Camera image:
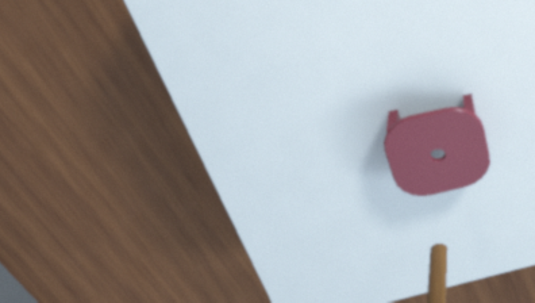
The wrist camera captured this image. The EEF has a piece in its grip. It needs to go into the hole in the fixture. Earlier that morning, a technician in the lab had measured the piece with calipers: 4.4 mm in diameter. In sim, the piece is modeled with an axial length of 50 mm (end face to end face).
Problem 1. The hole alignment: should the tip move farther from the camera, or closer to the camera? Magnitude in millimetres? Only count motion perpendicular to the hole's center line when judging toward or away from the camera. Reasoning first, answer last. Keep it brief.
Tip at (438, 249), hole at (437, 155)
Gap along the axis ≈ 36.0 mm
Pushed straight in, it lands at (437, 155)
Its miss has a component of 0.1 px closer to the camera
Scale that way ≈ 2.55 px/mm
Offset = 0.1 / 2.55 = 0.0 mm
So: 0.0 mm
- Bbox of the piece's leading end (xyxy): [430, 243, 447, 255]
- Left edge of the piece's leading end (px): (430, 249)
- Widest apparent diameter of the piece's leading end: 17 px
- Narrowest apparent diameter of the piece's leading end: 12 px
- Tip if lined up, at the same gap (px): (439, 249)
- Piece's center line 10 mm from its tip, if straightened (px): (439, 283)
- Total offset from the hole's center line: 0.2 mm
